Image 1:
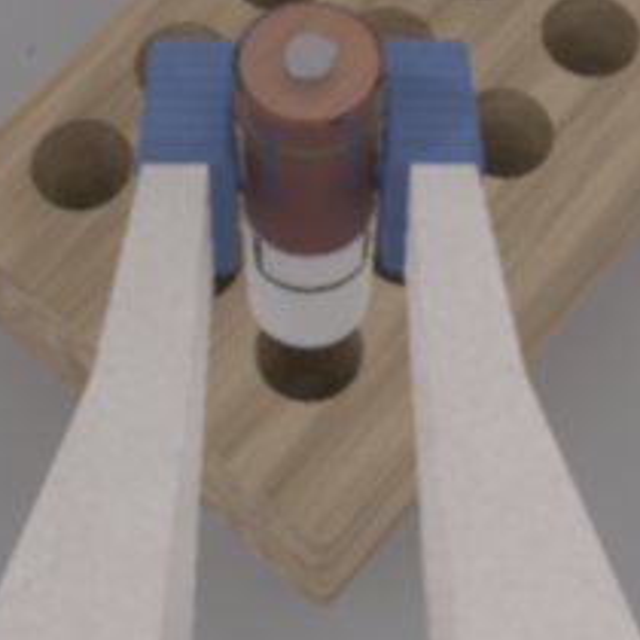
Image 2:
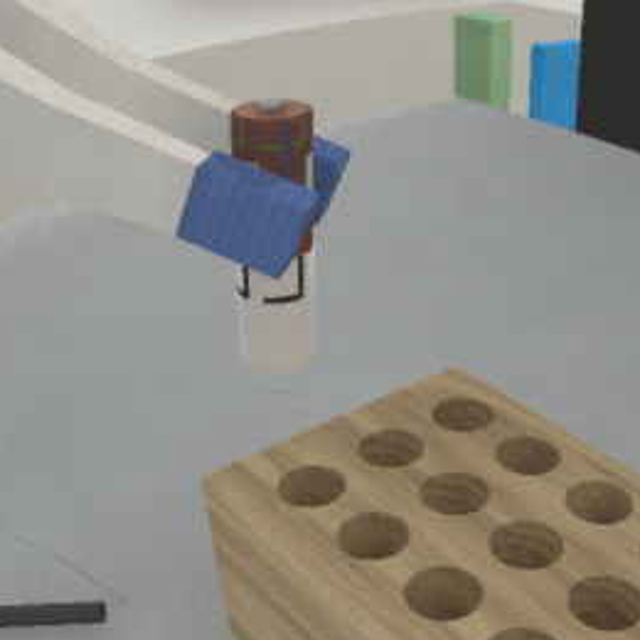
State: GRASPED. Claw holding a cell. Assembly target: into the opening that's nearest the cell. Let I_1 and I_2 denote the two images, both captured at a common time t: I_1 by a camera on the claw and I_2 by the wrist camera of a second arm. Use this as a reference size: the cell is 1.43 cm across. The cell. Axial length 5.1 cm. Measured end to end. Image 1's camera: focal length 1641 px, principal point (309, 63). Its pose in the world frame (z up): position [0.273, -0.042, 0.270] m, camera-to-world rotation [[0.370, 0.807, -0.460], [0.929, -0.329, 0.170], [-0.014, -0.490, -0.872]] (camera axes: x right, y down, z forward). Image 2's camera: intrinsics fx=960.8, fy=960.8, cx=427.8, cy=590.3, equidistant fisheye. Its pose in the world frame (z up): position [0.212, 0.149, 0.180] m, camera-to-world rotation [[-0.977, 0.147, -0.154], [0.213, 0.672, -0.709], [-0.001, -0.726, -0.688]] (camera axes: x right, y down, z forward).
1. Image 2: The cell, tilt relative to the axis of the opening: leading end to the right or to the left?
Left
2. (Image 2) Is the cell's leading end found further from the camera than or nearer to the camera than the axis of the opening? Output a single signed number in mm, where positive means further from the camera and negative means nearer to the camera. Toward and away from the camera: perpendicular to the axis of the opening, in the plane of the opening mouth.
1.0
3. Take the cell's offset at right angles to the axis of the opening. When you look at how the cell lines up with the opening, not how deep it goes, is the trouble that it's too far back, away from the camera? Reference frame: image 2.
Yes
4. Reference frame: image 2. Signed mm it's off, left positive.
4.2 mm
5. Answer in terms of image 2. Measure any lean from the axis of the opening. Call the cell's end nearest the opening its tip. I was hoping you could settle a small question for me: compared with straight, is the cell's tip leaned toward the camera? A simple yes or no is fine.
No
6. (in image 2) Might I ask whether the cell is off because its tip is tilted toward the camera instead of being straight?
No
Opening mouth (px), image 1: (309, 349)
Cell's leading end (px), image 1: (309, 291)
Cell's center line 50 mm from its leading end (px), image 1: (309, 61)
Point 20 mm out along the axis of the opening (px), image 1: (306, 295)
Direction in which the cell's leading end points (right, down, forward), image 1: [0.00, 0.54, 0.84]
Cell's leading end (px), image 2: (277, 354)
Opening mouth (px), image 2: (311, 485)
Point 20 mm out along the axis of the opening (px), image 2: (304, 407)
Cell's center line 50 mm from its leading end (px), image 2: (271, 108)
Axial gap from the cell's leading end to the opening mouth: 32.5 mm
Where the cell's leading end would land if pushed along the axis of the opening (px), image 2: (291, 485)
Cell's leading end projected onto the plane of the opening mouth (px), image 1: (312, 380)
